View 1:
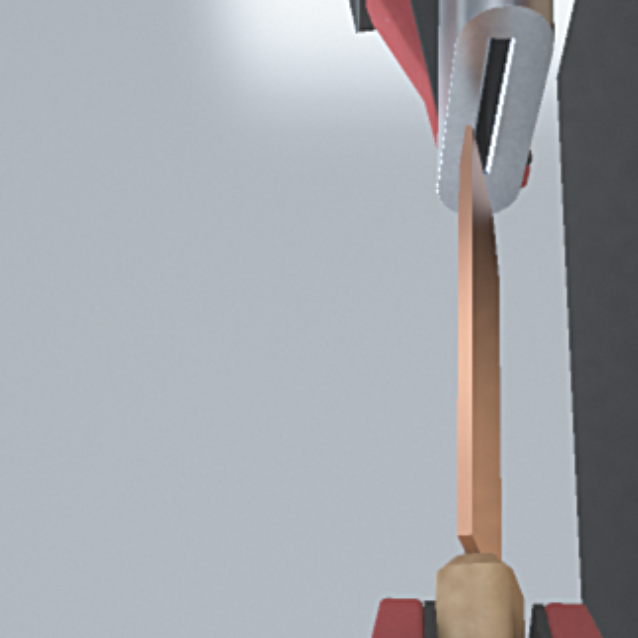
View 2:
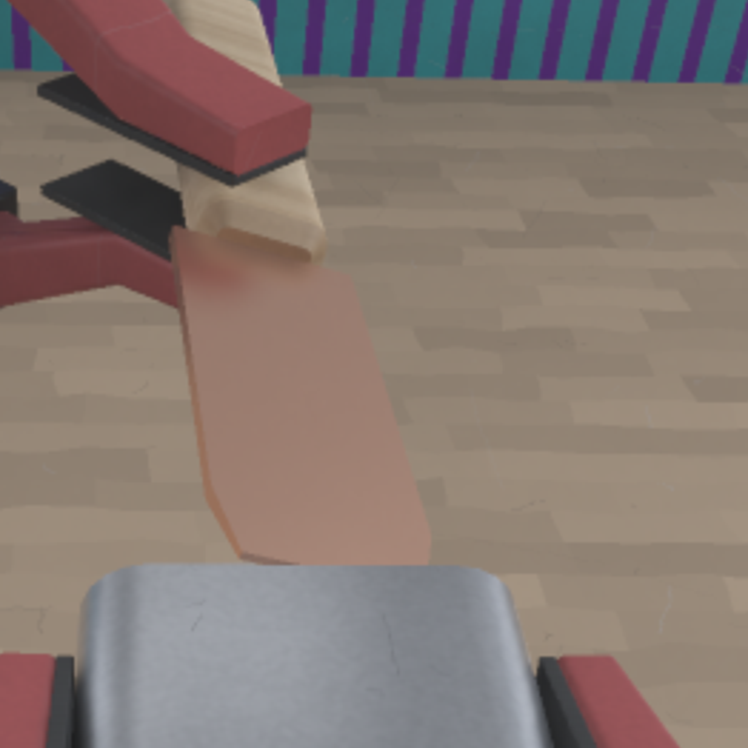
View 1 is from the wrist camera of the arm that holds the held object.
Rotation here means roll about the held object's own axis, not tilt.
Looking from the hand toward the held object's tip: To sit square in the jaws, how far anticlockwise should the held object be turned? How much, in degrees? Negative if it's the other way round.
-16
